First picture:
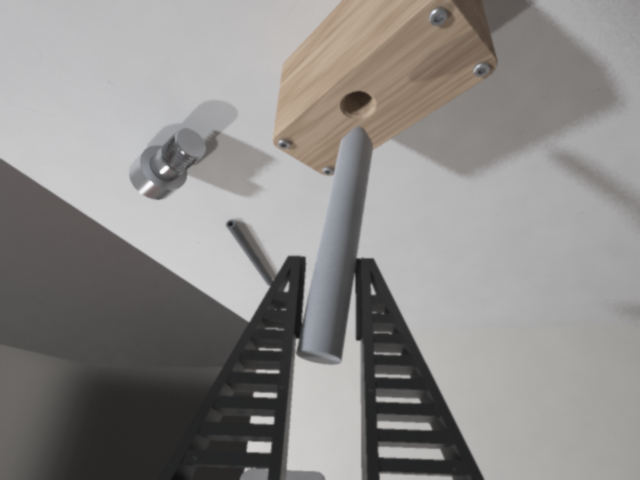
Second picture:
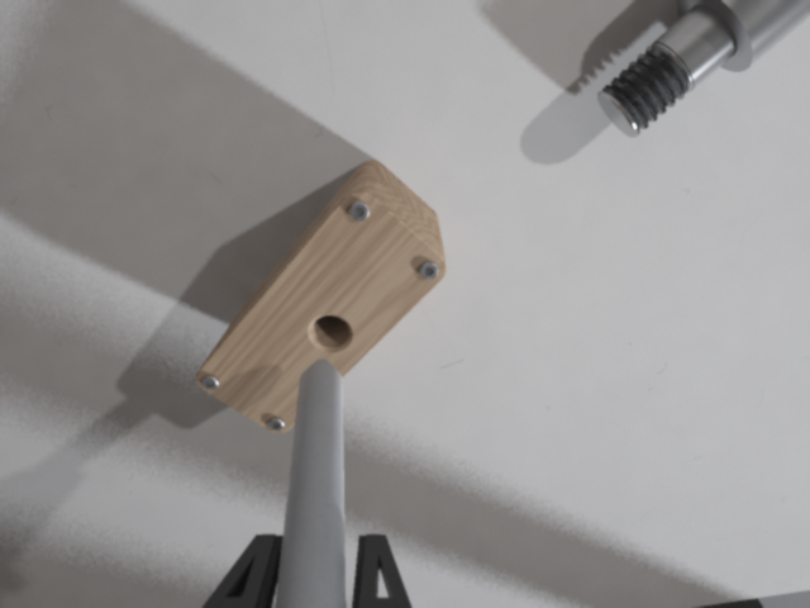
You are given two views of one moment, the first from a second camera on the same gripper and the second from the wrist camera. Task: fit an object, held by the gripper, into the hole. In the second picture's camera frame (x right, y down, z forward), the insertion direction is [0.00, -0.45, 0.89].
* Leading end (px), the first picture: [359, 132]
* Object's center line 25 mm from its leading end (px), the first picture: [350, 183]
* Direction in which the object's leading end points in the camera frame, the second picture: [-0.13, -0.51, 0.85]
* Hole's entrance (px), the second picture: [330, 333]
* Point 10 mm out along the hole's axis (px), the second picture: [325, 350]
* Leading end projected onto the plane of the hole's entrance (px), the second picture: [330, 338]
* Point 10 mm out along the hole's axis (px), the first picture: [358, 124]
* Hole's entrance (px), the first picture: [358, 105]
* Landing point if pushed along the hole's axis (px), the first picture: [359, 101]
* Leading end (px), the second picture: [321, 366]

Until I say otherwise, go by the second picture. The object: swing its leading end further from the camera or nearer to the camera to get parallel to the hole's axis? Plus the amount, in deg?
1 degree further

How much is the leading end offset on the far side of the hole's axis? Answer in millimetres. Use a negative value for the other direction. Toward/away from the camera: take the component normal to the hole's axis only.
1.9

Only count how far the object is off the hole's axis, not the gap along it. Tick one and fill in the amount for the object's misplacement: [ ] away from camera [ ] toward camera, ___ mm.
Away from camera, 1.9 mm
